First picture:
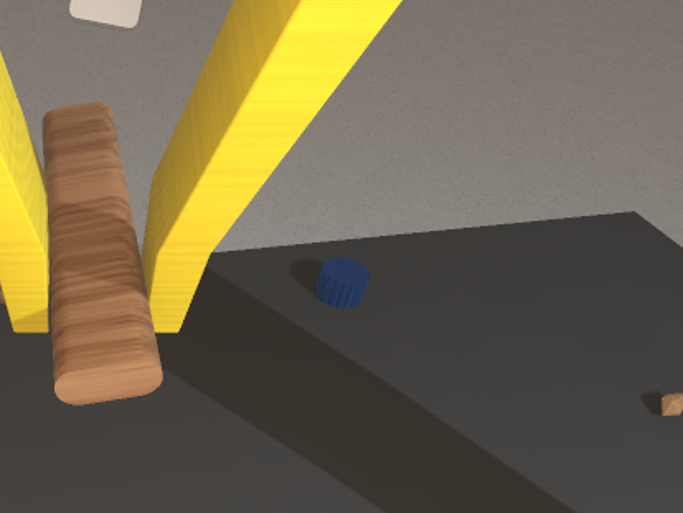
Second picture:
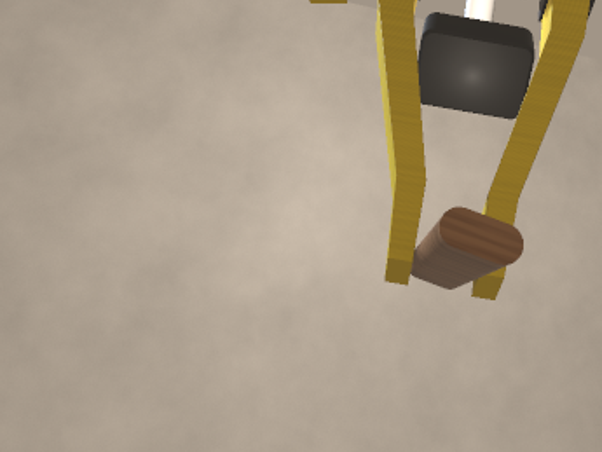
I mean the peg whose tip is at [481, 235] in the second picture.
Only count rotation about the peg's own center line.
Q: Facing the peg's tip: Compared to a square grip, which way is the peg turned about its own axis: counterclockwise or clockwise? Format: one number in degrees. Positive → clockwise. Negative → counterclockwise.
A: 10
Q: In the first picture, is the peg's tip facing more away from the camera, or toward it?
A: away
